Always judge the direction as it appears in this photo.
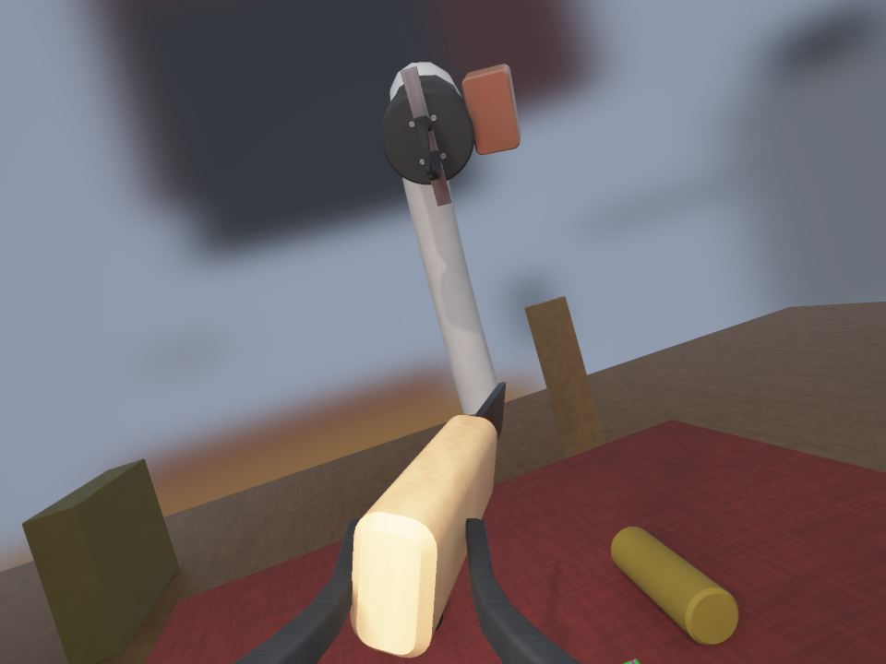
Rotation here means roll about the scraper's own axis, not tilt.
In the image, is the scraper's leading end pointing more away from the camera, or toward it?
away

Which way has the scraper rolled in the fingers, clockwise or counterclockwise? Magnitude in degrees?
3.8° clockwise
